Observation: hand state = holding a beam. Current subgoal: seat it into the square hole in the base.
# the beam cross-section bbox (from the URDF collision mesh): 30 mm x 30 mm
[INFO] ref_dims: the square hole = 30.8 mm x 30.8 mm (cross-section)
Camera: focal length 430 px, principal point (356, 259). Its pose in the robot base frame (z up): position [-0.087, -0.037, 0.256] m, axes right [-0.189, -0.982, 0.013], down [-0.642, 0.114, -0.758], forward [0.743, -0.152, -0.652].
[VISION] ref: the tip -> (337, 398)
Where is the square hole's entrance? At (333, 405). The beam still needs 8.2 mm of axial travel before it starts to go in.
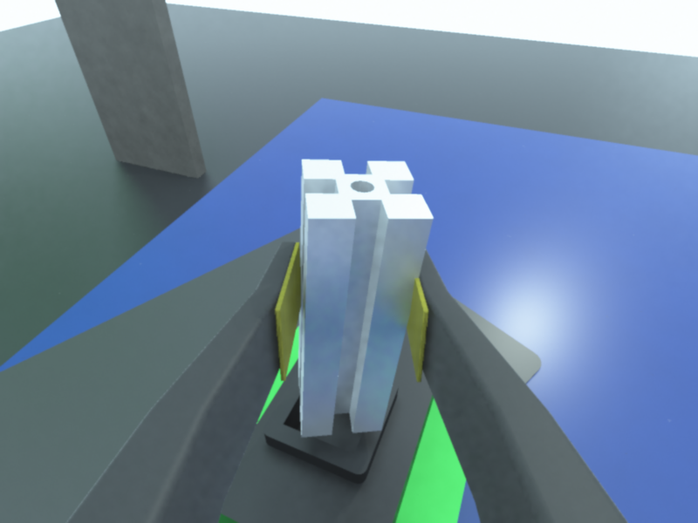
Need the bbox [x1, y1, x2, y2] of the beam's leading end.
[298, 365, 381, 437]

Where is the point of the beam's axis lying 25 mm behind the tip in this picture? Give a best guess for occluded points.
(342, 358)

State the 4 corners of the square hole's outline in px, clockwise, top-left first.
(317, 364), (381, 388), (353, 453), (282, 424)

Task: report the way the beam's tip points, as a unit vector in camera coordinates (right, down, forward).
[-0.09, 0.78, 0.62]

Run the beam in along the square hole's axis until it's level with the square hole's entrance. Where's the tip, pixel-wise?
(337, 409)

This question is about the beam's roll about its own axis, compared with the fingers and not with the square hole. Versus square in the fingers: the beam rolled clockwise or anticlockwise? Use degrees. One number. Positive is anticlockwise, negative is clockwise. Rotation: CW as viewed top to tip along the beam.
+8

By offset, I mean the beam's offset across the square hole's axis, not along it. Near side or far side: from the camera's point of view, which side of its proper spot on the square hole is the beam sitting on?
Near side

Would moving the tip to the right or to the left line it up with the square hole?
Left

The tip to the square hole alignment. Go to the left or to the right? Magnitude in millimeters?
2 mm left

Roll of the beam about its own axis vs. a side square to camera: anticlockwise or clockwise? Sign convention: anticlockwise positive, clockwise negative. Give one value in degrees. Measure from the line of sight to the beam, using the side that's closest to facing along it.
+12

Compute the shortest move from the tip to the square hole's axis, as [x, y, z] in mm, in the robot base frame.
[2.1, 1.3, 0.0]

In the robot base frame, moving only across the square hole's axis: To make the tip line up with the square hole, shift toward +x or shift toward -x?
+x

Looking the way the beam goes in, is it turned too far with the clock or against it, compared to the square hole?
Against it

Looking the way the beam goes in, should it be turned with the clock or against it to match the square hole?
With it

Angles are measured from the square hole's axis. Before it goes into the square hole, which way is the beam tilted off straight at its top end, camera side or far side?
Far side

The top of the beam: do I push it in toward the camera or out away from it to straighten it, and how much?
In toward the camera, 2 degrees

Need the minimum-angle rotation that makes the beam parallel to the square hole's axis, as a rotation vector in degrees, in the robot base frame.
[-5, -1, 0]
